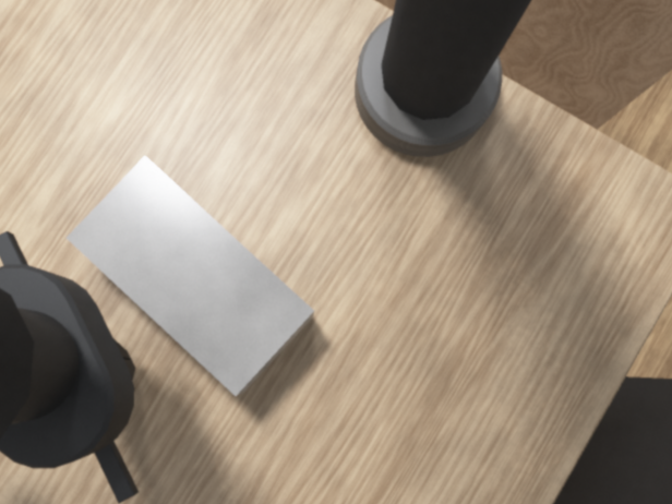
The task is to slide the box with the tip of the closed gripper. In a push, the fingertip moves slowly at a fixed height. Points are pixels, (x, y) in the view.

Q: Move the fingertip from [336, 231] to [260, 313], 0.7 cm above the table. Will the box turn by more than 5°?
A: Yes.
